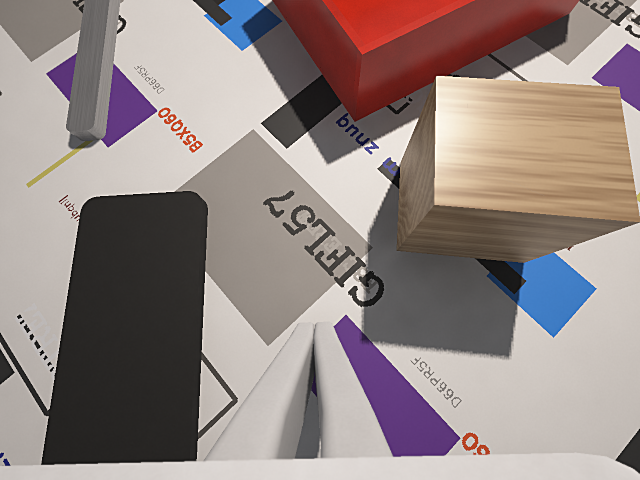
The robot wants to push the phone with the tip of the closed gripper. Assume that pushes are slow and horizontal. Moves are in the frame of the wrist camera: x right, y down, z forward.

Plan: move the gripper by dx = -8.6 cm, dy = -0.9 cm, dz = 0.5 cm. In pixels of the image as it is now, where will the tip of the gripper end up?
(144, 321)

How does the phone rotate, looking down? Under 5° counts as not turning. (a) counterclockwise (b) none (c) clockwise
b

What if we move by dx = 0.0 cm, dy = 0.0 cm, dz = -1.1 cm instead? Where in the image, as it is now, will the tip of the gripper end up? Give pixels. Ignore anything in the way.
(315, 350)
